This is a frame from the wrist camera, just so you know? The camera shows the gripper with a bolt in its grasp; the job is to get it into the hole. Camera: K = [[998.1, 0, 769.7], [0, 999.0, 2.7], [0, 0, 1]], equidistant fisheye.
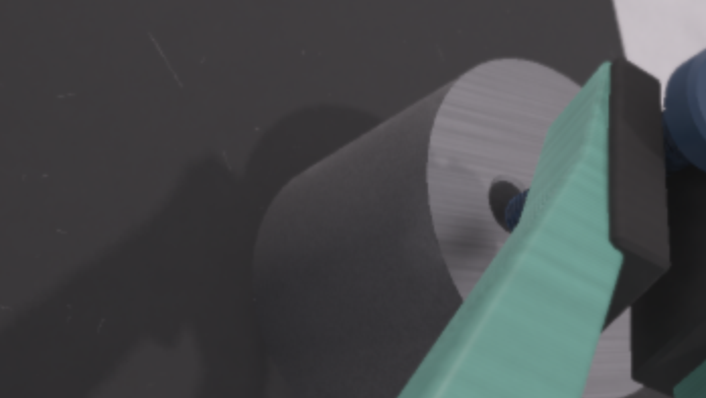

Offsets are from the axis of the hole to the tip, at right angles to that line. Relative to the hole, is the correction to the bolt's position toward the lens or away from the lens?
Away from the lens
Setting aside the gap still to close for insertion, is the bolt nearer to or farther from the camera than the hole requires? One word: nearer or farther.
nearer
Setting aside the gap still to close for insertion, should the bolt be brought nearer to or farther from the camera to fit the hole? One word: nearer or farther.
farther
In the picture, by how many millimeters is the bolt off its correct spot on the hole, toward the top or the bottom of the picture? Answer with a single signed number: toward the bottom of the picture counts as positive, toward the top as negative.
+2 mm
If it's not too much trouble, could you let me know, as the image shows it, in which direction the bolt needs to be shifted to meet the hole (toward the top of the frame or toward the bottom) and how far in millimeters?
Toward the top of the frame, 2 mm
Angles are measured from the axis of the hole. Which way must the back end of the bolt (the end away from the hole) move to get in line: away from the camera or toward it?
Away from the camera
